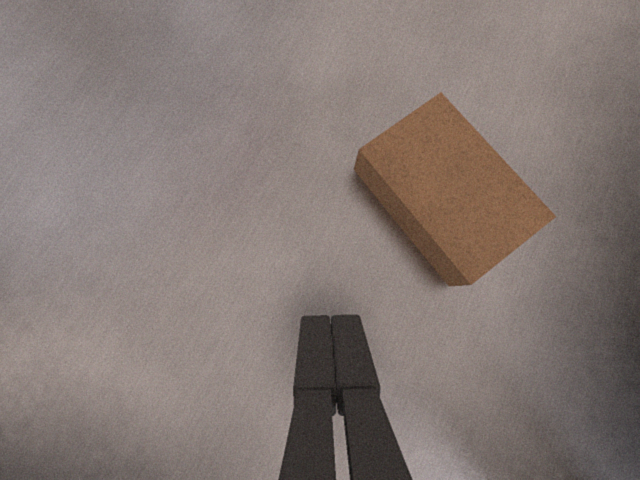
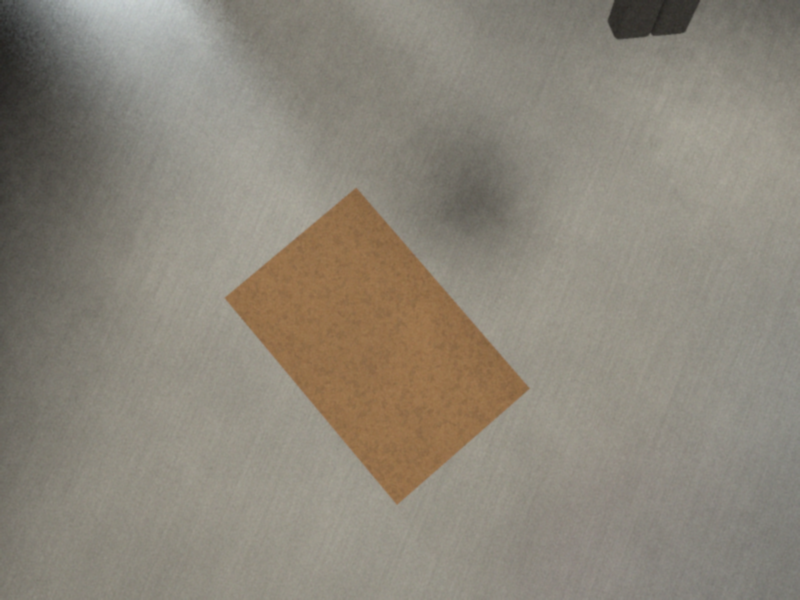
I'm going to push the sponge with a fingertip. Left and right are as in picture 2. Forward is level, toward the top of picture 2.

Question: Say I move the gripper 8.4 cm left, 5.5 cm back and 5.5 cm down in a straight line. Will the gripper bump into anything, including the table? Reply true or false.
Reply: false
